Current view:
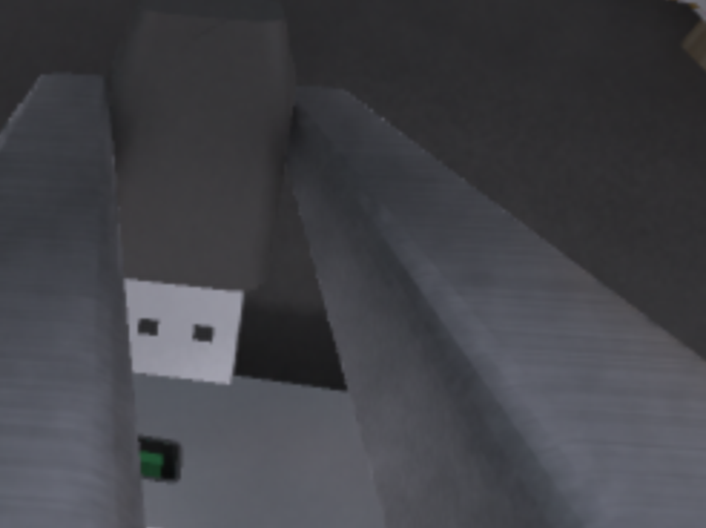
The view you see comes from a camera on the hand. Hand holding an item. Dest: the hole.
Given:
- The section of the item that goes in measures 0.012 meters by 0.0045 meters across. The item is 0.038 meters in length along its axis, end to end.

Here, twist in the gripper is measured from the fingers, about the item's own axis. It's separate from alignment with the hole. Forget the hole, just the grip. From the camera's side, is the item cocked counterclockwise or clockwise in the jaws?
clockwise
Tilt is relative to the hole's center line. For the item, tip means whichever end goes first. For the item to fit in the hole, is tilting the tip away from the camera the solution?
Yes
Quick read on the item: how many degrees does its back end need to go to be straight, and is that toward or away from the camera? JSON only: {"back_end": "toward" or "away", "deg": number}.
{"back_end": "toward", "deg": 2}
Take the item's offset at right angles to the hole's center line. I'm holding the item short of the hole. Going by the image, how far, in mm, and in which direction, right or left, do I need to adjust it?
4.6 mm, left
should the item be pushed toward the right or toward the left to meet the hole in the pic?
toward the left
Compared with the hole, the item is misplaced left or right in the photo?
Right
